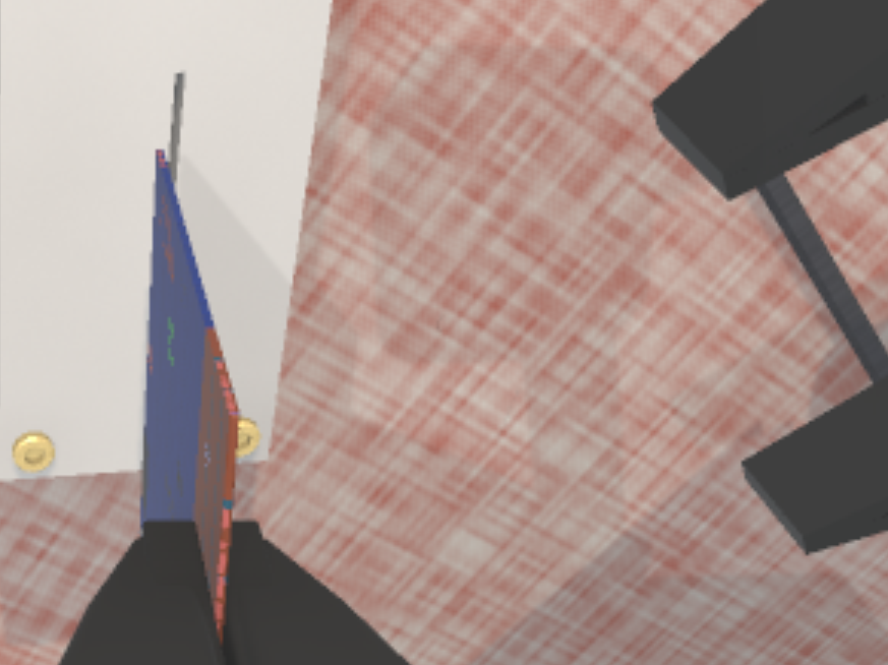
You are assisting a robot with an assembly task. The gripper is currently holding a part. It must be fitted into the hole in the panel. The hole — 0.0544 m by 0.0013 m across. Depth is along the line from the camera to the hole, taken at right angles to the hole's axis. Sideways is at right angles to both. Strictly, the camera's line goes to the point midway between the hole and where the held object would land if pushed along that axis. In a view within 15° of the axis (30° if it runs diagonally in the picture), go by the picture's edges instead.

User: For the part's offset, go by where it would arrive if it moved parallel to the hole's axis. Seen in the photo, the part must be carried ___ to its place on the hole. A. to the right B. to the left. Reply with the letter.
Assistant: A
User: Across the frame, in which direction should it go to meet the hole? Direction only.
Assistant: right
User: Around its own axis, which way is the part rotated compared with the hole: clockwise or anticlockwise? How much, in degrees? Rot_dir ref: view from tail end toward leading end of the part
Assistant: 0 degrees
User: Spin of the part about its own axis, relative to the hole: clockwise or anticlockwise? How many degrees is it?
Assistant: 0 degrees
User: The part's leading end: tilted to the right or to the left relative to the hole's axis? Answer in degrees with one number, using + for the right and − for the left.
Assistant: +4
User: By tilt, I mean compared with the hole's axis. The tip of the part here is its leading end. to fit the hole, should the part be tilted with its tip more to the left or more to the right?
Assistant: left
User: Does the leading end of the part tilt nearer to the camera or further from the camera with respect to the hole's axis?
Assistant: Further
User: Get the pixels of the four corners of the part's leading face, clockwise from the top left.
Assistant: (155, 159), (162, 159), (145, 523), (139, 523)
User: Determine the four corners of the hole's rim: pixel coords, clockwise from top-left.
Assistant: (175, 80), (184, 79), (156, 416), (148, 416)
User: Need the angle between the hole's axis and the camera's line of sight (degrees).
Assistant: 31 degrees
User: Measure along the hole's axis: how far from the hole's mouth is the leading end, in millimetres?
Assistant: 21 mm
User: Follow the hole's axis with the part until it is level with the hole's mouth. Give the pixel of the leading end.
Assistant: (119, 277)
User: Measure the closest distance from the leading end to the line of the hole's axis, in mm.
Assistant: 7 mm
